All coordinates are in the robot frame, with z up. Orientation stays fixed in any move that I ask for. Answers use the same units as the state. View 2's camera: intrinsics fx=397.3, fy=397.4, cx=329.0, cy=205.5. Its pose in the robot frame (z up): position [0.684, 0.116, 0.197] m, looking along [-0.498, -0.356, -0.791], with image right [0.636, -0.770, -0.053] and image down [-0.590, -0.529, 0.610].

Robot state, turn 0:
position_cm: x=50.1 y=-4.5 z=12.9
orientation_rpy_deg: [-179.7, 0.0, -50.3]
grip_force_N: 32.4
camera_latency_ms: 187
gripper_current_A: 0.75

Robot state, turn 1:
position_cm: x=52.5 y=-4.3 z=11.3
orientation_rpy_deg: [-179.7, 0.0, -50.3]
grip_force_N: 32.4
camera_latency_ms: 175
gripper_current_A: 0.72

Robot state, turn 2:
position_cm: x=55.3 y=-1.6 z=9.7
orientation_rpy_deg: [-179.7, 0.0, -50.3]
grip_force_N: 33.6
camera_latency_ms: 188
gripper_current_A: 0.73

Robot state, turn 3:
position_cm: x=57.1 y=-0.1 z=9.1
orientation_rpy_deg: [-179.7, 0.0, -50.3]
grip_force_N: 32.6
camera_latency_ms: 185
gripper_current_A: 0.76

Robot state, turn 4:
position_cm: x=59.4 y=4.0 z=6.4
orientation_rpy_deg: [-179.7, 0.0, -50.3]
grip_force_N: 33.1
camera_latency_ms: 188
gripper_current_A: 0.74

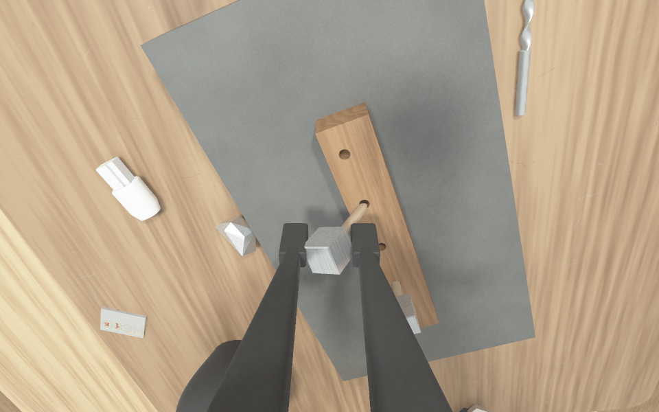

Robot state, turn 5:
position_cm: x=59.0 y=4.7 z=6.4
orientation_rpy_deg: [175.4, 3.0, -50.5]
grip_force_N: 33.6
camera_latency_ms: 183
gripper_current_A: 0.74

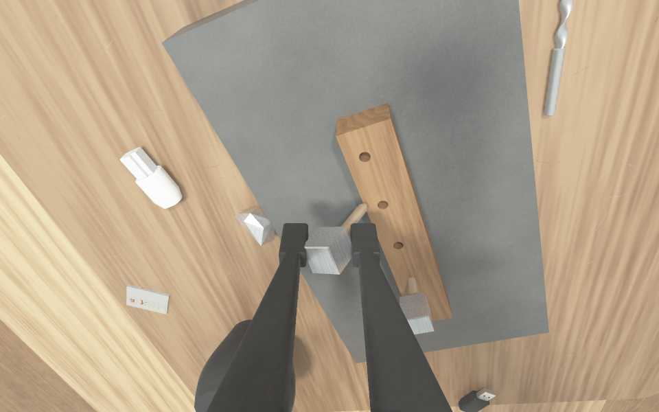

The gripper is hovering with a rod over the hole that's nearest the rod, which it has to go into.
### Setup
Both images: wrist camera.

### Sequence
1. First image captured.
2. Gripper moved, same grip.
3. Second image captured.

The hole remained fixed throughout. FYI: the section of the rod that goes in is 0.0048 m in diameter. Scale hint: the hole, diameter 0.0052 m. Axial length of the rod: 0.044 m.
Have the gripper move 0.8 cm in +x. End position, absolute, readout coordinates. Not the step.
x=59.8 y=4.7 z=6.4
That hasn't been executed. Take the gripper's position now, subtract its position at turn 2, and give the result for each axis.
x=3.7 y=6.3 z=-3.3
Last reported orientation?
[175.4, 3.0, -50.5]
